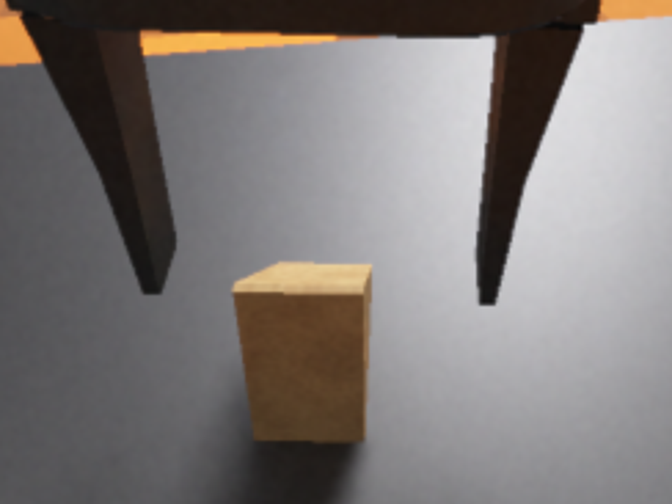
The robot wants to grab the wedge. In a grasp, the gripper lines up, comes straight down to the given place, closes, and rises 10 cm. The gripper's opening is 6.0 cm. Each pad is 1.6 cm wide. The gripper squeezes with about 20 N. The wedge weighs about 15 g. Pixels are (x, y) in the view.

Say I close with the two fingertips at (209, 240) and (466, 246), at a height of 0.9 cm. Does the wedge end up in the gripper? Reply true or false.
false
